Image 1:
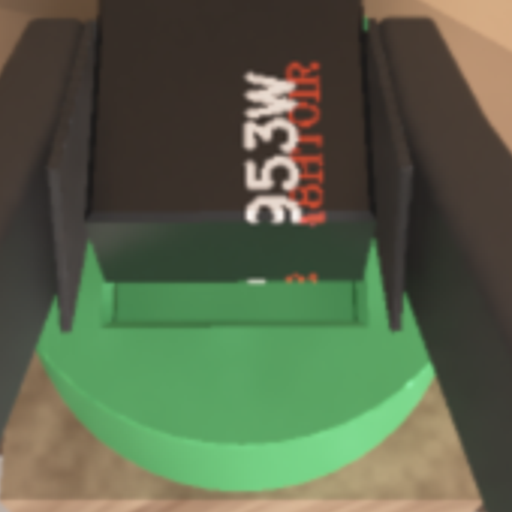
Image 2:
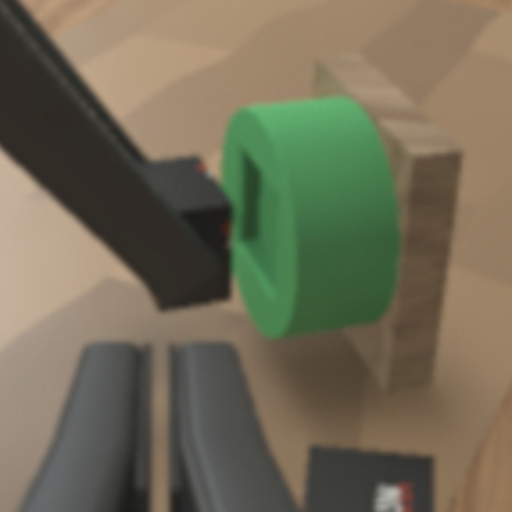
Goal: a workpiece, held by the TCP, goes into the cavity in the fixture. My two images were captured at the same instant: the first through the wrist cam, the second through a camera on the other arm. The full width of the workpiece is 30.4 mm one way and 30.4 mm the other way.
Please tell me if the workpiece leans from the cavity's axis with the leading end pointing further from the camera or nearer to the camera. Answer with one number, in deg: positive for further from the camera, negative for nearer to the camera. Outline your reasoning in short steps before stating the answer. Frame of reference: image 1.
Leading end at (233,166)
20 mm back along its center line: (230,92)
If it were straight, that would be at (232,92)
The difference has a component of 0.1 px nearer to the camera
At about 8.1 px/mm, that's 0.1 / 8.1 = 0.0 mm
Its tail end leans asin(0.0 / 20) = 0° that way
=> 0
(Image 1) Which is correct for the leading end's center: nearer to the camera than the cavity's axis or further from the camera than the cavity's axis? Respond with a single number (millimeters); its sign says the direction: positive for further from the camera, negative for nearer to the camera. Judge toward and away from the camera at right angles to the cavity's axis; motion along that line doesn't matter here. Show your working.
Image 1: leading end at (233,166), cavity at (234,201)
Image 2: leading end at (216,226), cavity at (256,221)
Let g be the gap along the axis, d the offset away from image 1's camera, and s the offset to the right in image 1
s ≈ 0.0 mm
In image 1 it looks 4.4 mm out along the axis: 0.38 g + 0.93 d = 4.4
In image 2 it looks 11.0 mm out along the axis: 0.96 g + 0.15 d + 0.25 s = 11.0
Solving: g = 11.5 mm, d = 0.1 mm
=> 0.1
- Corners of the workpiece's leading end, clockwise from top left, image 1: (123,65), (344,63), (355,277), (112,278)
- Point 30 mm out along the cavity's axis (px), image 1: (233,99)
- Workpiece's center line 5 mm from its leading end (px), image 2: (199,229)
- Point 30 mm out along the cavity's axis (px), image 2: (151,235)
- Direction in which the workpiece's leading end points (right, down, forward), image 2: [0.96, -0.16, 0.21]
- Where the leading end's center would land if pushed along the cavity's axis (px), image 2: (256,221)
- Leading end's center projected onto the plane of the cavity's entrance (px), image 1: (234,201)
